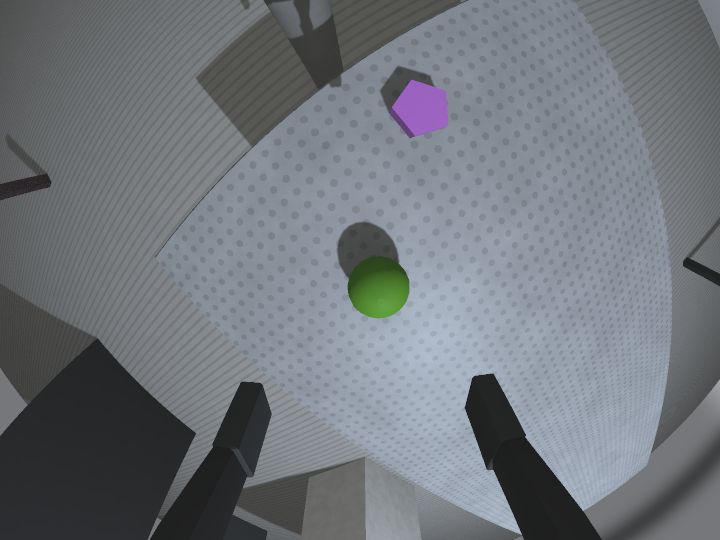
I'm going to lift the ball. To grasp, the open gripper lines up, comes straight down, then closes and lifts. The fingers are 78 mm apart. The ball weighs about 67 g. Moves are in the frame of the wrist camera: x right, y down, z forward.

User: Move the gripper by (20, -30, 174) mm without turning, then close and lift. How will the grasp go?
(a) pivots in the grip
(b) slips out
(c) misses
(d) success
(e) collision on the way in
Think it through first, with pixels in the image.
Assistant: Open fingertips: (342, 291) and (424, 288)
Their height above the table: 36 mm
Way in: clear.
The fingers overlap it by 24 mm from their tips.
Width at the pads: 57 mm
Once gripped, the pads press on it about 10° from head-on.
Weight: about 67 g
Center of mass: (378, 287), 1 mm horizontally from the middle of where it's gripped
The pads can hold that.
Answer: d
